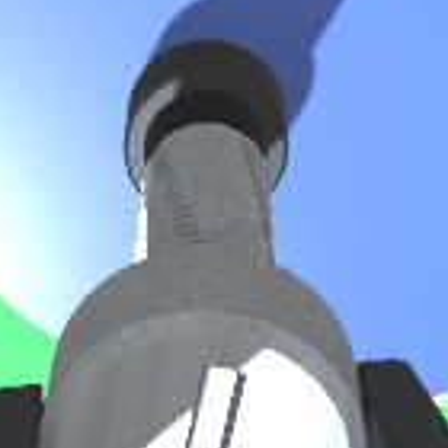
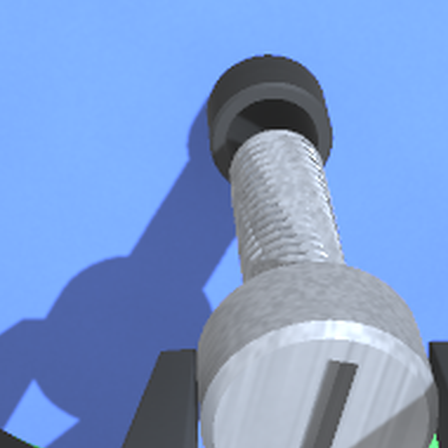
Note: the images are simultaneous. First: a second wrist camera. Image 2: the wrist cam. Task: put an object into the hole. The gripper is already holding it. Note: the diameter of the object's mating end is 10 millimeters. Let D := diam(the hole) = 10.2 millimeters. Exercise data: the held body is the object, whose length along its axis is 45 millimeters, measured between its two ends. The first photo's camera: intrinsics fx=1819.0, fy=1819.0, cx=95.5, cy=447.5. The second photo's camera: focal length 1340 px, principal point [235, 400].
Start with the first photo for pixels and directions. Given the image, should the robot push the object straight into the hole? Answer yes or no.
Yes. It's lined up and straight, so guide it straight in.
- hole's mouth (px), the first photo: [205, 150]
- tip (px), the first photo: [206, 179]
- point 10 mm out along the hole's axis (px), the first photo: [205, 196]
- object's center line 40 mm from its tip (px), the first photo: [202, 427]
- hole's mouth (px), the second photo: [271, 142]
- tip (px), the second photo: [275, 170]
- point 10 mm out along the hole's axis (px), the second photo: [279, 184]
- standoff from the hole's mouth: 6.7 mm
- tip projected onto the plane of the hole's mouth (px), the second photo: [271, 142]
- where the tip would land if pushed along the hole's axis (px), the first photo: [206, 149]
